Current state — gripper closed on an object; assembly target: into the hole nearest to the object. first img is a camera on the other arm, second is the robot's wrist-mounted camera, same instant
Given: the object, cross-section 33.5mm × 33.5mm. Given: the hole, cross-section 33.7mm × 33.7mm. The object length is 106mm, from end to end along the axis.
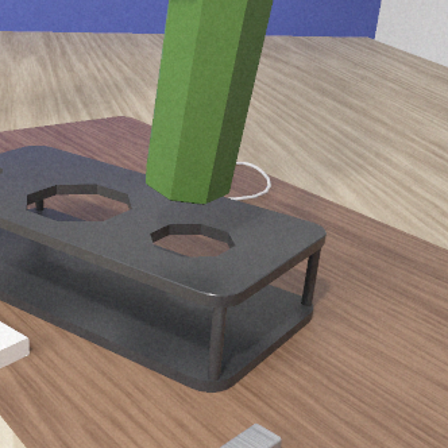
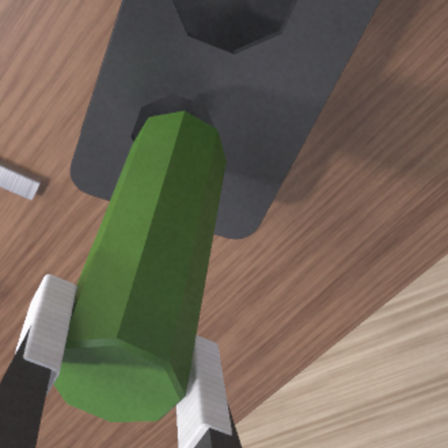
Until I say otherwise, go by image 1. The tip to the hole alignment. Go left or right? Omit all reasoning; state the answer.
right

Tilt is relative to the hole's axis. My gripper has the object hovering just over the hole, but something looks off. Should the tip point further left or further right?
Further right.

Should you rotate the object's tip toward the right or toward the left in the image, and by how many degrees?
Toward the right, 6°

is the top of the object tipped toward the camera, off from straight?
yes

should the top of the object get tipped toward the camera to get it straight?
no

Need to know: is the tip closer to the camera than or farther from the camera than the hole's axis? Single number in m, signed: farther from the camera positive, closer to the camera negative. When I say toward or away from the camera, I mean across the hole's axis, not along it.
0.0028

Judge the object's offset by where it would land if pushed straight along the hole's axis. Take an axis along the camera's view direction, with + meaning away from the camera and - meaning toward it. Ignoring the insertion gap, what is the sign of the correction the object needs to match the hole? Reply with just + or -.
-
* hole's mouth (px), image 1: [192, 239]
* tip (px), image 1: [186, 181]
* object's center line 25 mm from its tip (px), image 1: [197, 125]
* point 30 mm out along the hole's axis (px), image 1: [197, 169]
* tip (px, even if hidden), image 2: [180, 150]
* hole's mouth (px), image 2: [174, 135]
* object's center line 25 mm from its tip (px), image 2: [168, 190]
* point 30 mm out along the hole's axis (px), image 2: [175, 168]
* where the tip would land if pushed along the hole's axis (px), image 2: [178, 126]
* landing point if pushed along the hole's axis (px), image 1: [183, 236]

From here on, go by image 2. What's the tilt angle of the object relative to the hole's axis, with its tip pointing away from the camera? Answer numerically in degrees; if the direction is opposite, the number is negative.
-8

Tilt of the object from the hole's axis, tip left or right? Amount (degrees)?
11 degrees right
